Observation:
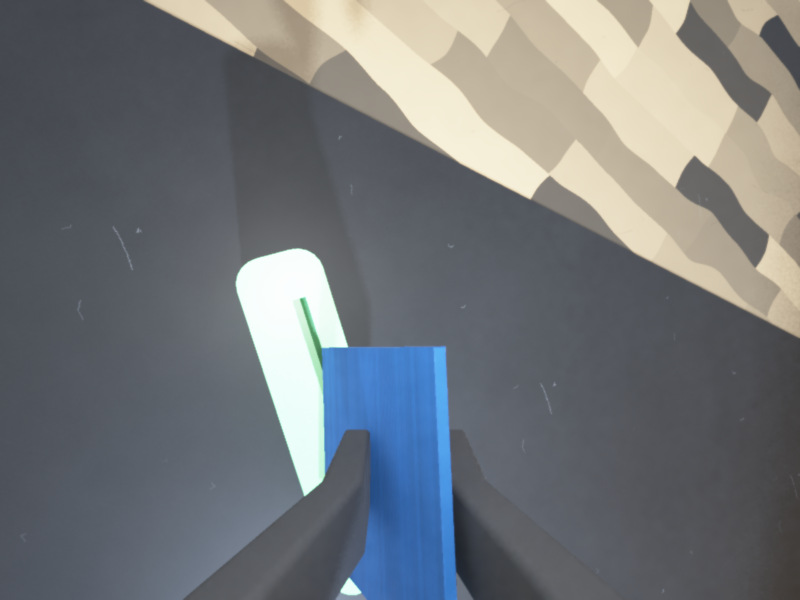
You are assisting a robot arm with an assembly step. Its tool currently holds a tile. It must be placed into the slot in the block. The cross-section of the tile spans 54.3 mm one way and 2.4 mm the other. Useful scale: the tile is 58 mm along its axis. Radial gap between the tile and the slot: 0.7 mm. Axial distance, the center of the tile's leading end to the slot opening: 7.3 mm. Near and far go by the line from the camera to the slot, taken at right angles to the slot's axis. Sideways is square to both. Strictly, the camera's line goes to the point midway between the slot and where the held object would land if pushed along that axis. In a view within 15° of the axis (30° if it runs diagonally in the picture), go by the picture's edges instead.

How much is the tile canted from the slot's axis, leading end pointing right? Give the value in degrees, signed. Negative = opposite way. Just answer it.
-12
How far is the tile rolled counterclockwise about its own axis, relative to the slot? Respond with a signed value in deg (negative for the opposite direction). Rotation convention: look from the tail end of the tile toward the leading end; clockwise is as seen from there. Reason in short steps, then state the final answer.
Across its leading end, its midline runs from (325, 347) to (330, 548)
Matched to the slot, that would run from (297, 353) to (357, 536)
So it's rolled about 17° clockwise
Answer: -17
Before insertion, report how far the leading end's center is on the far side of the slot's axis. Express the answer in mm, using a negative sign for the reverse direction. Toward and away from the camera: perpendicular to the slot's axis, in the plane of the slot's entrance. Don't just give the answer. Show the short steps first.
Leading end at (328, 445), slot at (327, 389)
Gap along the axis ≈ 7.3 mm
Pushed straight in, it lands at (324, 438)
Its miss has a component of 39.7 px away from the camera
Scale that way ≈ 3.3 px/mm
Offset = 39.7 / 3.3 = 12.0 mm
Answer: 12.0
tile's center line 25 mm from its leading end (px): (364, 467)
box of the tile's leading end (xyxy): [321, 347, 334, 549]
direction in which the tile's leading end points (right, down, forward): [-0.49, 0.10, 0.87]
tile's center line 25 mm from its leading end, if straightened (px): (344, 480)
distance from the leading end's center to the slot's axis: 14.4 mm
